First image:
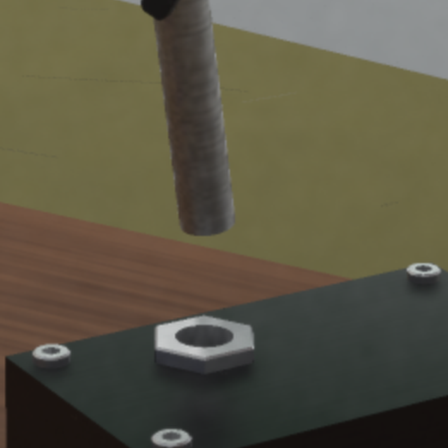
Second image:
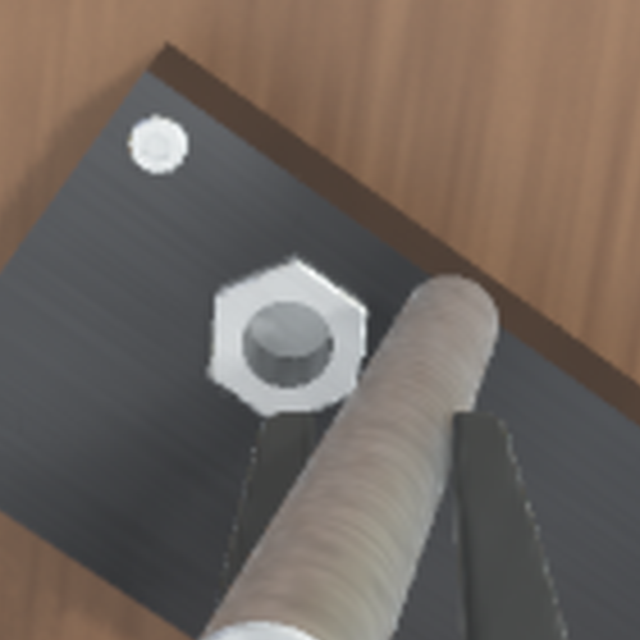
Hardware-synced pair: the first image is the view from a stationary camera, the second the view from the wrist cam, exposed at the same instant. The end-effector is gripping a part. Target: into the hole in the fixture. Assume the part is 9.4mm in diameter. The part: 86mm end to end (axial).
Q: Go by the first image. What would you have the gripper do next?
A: Tilt the part's tail end 7 degrees right and 7 degrees farther from the camera, pivoting on its tip. Shift the part 17.7 mm closer to the camera. Then slide it straight in.
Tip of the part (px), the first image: (207, 222)
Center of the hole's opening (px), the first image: (204, 336)
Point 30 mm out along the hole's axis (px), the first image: (206, 166)
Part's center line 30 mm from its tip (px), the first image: (188, 64)
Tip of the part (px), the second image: (450, 323)
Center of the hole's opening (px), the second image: (287, 345)
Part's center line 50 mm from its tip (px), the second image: (373, 484)
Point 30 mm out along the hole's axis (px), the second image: (274, 446)
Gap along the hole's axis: 13.4 mm
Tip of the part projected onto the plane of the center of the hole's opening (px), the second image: (443, 286)
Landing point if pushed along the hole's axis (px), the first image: (206, 295)
